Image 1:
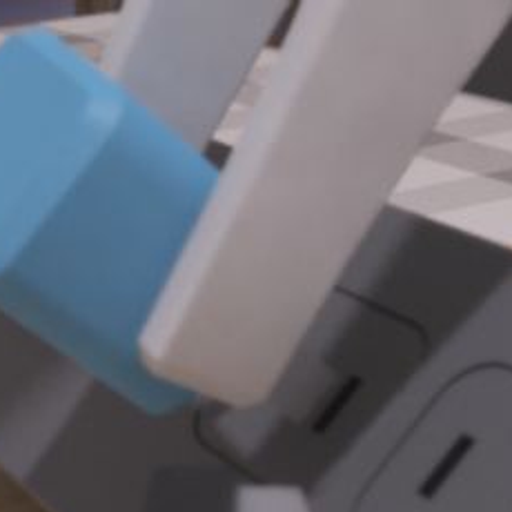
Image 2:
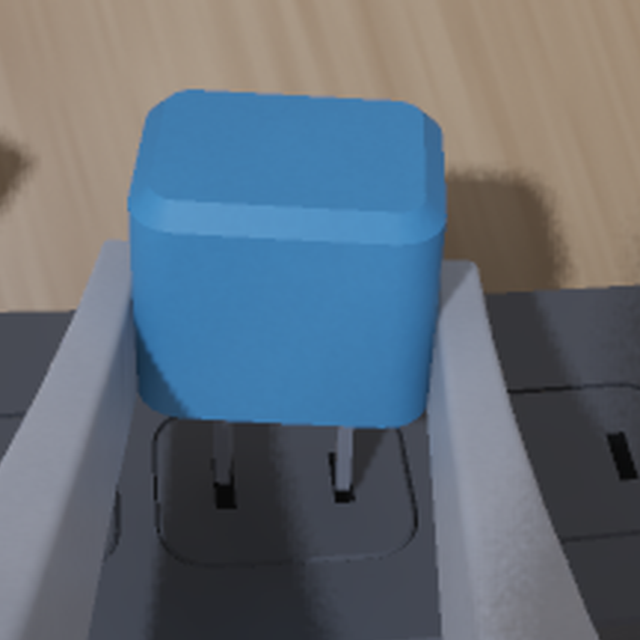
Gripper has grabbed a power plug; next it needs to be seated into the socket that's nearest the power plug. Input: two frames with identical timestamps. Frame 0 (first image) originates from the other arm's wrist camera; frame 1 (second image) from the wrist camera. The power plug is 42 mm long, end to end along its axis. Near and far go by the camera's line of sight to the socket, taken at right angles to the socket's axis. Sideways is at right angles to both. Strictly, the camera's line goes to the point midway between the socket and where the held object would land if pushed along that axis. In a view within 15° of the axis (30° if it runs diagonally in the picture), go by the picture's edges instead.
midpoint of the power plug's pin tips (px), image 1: (290, 373)
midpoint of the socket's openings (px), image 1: (304, 386)
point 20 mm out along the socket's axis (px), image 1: (181, 273)
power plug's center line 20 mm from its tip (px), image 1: (158, 269)
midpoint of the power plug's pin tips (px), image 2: (283, 466)
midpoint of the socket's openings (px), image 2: (282, 480)
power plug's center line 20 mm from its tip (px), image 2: (286, 327)
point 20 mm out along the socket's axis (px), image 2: (286, 352)
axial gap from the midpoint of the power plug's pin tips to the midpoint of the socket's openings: 2.4 mm
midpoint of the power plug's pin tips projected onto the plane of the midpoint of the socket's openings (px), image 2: (283, 480)
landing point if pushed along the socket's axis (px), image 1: (304, 385)

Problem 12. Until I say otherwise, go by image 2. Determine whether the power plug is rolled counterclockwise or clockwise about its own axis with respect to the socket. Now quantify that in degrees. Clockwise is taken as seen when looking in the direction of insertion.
8° clockwise

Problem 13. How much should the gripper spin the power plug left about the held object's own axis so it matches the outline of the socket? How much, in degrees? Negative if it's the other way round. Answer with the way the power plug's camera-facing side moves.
-8

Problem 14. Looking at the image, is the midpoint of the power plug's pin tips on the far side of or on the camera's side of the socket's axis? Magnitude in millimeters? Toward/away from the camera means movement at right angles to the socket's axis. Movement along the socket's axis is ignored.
0.0 mm

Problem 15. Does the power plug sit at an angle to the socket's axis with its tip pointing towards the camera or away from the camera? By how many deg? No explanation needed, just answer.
3° towards
